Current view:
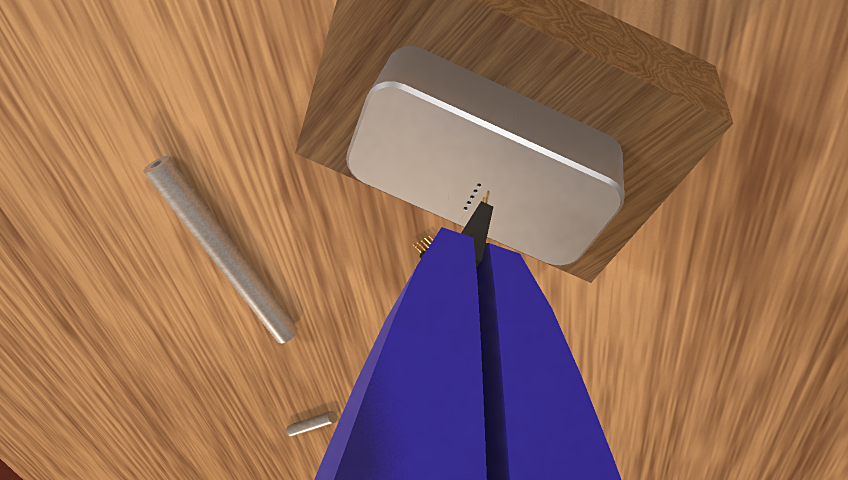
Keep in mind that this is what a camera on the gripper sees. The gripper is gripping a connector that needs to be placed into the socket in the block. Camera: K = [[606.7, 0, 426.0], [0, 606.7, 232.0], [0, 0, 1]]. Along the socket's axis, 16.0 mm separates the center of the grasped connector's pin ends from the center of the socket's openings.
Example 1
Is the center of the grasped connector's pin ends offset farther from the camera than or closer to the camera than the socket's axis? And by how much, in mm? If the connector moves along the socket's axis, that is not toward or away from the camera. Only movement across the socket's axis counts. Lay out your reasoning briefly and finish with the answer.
Tip at (480, 205), socket at (472, 197)
Gap along the axis ≈ 16.0 mm
Pushed straight in, it lands at (488, 171)
Its miss has a component of 28.9 px closer to the camera
Scale that way ≈ 2.71 px/mm
Offset = 28.9 / 2.71 = 10.7 mm
=> 10.7 mm closer

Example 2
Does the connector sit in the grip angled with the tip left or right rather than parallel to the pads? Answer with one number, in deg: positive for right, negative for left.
9
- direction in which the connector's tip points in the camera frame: [0.21, -0.64, 0.73]
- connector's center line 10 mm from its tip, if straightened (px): (474, 228)
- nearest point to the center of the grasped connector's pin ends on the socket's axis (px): (463, 231)
